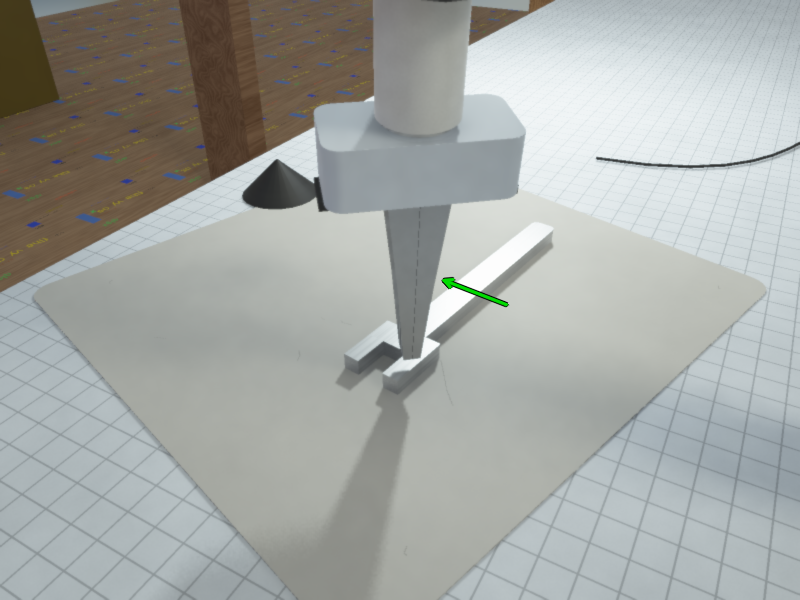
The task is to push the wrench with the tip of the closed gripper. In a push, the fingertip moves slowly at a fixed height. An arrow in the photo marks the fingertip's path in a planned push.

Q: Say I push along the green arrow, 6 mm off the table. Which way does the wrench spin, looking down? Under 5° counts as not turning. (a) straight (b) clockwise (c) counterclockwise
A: c
